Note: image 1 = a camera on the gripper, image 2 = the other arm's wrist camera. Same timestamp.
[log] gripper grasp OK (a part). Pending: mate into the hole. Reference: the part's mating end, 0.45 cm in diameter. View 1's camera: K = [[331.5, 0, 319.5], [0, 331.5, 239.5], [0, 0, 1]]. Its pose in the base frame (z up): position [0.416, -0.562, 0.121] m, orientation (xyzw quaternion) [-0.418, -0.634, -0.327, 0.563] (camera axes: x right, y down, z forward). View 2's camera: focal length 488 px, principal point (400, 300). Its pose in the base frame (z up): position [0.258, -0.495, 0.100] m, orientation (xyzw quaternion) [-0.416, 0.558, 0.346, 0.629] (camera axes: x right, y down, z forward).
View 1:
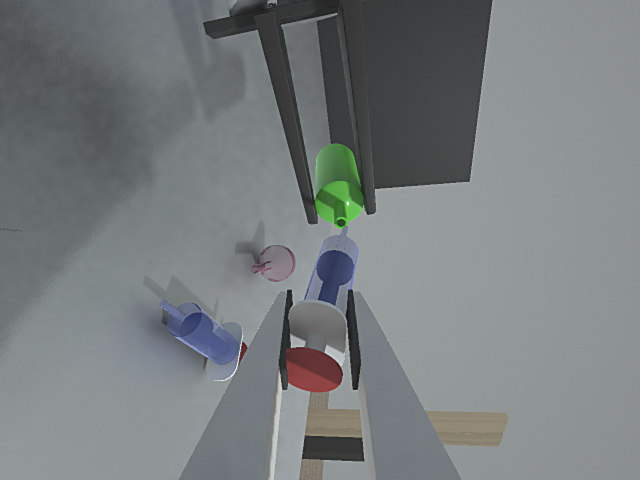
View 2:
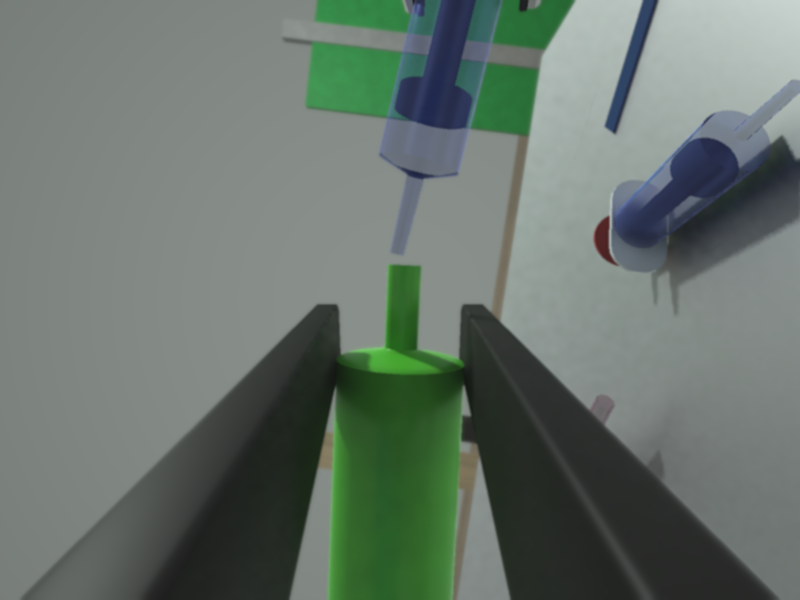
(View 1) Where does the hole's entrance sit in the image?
(341, 222)
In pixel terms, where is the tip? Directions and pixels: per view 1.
(345, 228)
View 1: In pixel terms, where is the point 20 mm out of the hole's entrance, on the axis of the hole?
(343, 242)
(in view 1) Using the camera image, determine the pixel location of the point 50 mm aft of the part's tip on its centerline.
(331, 283)
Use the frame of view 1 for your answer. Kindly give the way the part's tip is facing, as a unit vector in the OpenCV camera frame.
[0.20, -0.56, 0.80]
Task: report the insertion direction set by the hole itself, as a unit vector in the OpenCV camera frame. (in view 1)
[0.00, -0.58, 0.82]
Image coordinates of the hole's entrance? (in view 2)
(404, 265)
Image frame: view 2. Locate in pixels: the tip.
(396, 254)
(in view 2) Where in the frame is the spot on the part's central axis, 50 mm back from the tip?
(444, 58)
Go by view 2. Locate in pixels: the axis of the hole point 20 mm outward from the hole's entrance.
(408, 185)
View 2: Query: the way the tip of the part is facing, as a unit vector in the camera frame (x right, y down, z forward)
[-0.24, 0.97, 0.10]
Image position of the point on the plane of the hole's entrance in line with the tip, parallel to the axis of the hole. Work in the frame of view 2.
(396, 264)
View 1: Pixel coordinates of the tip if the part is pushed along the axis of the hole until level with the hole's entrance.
(345, 225)
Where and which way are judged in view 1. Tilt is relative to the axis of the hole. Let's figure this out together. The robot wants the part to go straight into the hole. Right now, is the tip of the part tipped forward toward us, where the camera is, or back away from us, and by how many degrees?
Back away from us, 2 degrees.
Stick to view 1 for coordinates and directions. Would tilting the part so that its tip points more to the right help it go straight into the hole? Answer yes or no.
no
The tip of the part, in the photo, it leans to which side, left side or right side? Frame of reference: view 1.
right
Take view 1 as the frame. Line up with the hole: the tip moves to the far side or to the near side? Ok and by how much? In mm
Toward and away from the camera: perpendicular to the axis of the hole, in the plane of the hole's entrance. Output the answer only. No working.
Near side, 2.3 mm
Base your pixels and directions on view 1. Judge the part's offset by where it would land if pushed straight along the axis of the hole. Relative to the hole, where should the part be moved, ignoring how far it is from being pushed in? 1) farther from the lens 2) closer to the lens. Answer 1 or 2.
2
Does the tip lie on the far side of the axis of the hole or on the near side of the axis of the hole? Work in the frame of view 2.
Far side
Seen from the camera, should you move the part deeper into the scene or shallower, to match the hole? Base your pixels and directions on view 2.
Shallower
